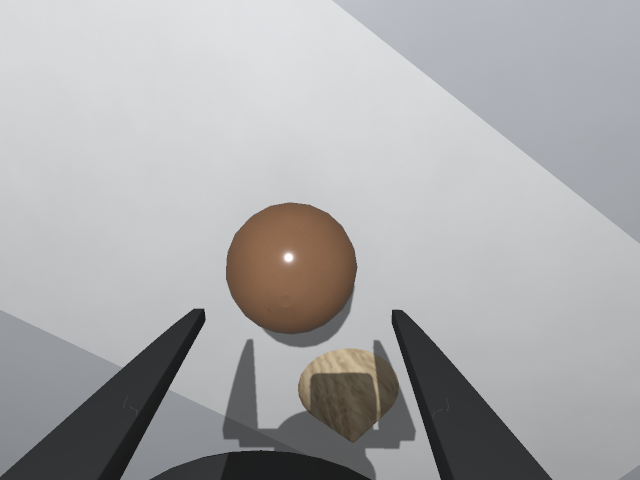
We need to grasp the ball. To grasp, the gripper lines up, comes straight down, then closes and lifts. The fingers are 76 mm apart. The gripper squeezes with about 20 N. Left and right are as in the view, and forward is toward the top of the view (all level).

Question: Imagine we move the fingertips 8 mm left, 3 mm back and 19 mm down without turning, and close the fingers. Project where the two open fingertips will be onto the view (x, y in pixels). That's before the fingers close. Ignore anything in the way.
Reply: (202, 297) and (366, 298)

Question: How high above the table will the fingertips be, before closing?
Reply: 67 mm

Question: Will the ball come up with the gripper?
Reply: No.

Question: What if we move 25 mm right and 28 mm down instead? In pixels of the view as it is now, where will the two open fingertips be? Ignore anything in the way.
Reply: (275, 281) and (432, 282)

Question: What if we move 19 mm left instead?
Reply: (159, 313) and (345, 315)

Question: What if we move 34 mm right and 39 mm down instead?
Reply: (295, 271) and (443, 272)

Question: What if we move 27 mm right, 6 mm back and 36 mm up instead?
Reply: (256, 392) and (497, 394)

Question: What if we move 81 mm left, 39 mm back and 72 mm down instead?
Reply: (124, 302) and (241, 303)

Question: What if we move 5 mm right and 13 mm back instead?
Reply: (219, 341) and (400, 342)

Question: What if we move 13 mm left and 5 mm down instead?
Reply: (179, 307) and (359, 308)

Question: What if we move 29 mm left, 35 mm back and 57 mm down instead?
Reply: (194, 309) and (320, 310)
